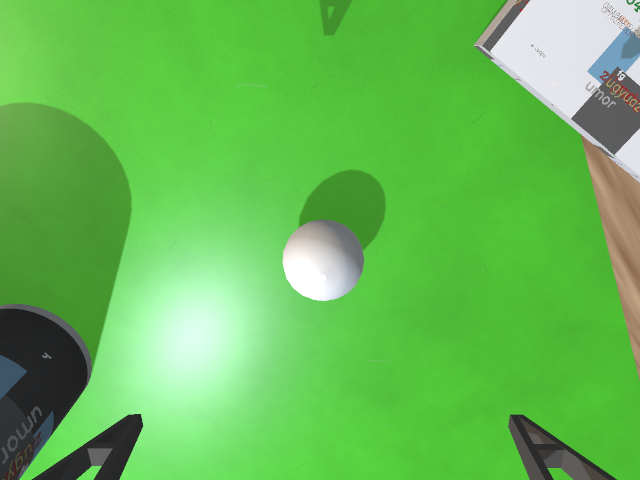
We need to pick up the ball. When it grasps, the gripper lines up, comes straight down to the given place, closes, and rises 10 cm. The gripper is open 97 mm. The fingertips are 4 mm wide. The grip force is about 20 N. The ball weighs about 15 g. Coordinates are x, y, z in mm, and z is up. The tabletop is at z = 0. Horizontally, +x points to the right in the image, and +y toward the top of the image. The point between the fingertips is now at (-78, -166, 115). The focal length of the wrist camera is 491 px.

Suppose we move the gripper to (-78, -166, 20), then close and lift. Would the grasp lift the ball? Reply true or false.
true

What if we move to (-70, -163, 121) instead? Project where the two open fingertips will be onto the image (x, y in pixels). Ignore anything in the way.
(161, 426) and (550, 427)

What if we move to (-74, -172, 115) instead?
(157, 436) and (519, 436)

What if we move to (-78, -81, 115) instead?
(86, 86) and (570, 75)

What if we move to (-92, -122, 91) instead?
(103, 232) and (451, 228)

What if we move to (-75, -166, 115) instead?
(154, 420) and (522, 420)

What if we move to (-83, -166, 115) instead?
(124, 419) and (490, 420)

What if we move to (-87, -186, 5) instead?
(210, 293) and (409, 292)
